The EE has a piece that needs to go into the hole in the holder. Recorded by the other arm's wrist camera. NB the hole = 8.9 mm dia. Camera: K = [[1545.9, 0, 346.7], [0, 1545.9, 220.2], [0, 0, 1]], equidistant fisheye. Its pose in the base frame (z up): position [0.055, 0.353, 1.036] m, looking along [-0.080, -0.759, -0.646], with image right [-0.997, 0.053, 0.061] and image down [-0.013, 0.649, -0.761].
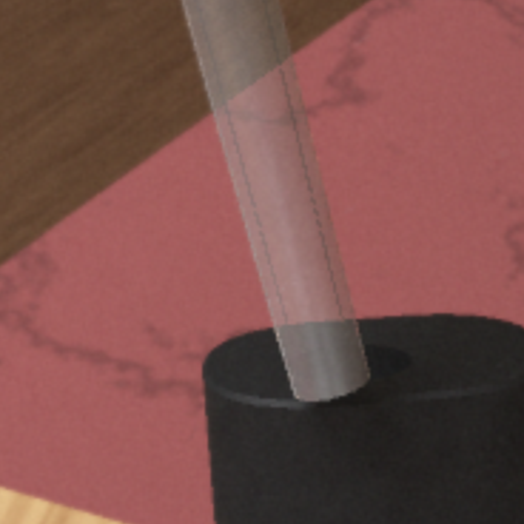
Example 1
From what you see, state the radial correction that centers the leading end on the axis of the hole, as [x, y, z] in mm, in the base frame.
[-1.8, -8.1, -4.3]
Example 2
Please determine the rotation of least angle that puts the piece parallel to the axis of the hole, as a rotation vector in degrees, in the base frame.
[1, -10, -6]
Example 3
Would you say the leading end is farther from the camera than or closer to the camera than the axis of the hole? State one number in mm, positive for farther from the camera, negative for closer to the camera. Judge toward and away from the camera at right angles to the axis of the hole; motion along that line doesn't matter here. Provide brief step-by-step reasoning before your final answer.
Leading end at (331, 384), hole at (349, 362)
Gap along the axis ≈ 1.4 mm
Pushed straight in, it lands at (332, 405)
Its miss has a component of 42.0 px closer to the camera
Scale that way ≈ 4.54 px/mm
Offset = 42.0 / 4.54 = 9.3 mm
Answer: -9.3
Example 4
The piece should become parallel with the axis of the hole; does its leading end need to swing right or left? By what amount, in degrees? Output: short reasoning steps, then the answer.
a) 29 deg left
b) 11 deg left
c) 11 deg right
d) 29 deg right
Leading end at (331, 384)
20 mm back along its center line: (252, 86)
If it were straight, that would be at (315, 75)
The difference has a component of 62.7 px left
At about 16.25 px/mm, that's 62.7 / 16.25 = 3.9 mm
Its tail end leans asin(3.9 / 20) = 11° that way, so its leading end points right
Answer: b
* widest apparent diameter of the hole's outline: 126 px
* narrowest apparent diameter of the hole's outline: 37 px
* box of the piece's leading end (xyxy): [294, 369, 369, 401]
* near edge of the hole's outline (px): (351, 381)
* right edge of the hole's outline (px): (412, 359)
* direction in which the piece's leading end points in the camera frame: [0.24, 0.94, 0.24]
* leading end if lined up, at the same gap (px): (348, 343)
